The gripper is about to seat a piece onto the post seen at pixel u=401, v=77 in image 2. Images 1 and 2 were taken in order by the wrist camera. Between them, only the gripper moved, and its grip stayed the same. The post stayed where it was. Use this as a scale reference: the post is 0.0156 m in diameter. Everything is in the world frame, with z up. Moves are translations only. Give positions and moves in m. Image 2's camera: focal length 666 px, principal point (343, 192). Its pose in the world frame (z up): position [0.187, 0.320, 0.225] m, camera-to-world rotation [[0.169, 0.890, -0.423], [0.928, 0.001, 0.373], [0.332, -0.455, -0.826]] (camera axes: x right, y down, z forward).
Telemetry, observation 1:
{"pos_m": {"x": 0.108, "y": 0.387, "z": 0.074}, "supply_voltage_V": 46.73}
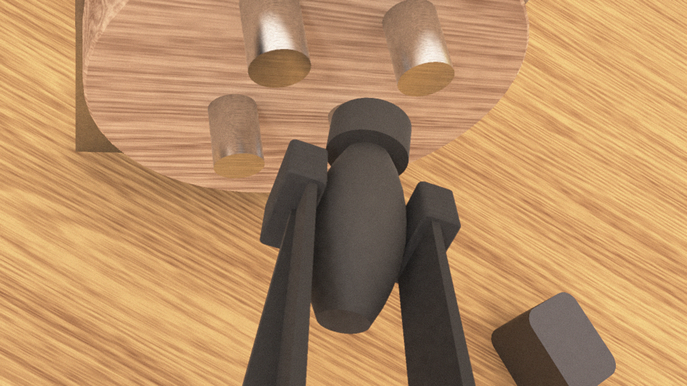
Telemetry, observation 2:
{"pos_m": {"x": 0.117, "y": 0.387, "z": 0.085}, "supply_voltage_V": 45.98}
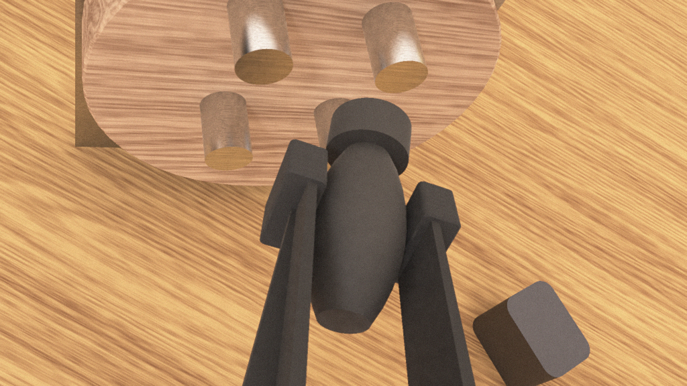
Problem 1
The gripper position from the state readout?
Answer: {"x": 0.117, "y": 0.387, "z": 0.085}

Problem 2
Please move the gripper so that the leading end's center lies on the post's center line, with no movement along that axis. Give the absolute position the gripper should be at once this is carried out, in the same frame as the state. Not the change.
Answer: {"x": 0.117, "y": 0.399, "z": 0.088}
